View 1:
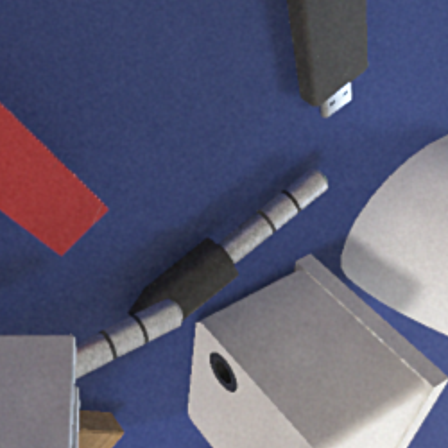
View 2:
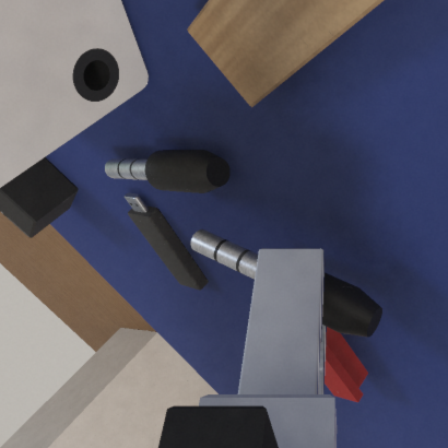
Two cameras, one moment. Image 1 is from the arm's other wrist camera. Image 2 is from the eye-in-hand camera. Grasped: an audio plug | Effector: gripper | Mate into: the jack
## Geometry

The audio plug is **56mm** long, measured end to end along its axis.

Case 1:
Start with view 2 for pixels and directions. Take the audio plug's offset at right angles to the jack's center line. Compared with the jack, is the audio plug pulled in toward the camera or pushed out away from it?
Pushed out
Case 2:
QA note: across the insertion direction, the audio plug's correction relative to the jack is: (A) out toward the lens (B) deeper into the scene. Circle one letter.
A
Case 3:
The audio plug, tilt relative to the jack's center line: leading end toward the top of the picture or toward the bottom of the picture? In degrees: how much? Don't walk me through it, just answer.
1.3° down
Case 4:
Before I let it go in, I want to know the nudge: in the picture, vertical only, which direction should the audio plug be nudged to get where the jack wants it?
Up
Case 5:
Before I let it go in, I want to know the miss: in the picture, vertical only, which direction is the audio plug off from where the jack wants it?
Down
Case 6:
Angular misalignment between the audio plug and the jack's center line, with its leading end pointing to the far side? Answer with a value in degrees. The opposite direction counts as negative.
0.3
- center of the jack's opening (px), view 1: (223, 372)
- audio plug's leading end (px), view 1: (176, 310)
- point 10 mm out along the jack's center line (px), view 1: (192, 388)
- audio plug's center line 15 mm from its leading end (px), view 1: (115, 341)
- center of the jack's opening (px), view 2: (96, 75)
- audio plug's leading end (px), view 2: (196, 238)
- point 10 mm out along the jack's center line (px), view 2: (127, 87)
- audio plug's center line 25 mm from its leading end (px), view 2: (269, 272)
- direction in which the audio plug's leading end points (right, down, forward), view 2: [-0.86, -0.35, 0.37]
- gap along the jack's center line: 20 mm
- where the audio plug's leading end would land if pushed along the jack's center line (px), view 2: (145, 213)
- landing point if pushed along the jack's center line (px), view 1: (250, 272)
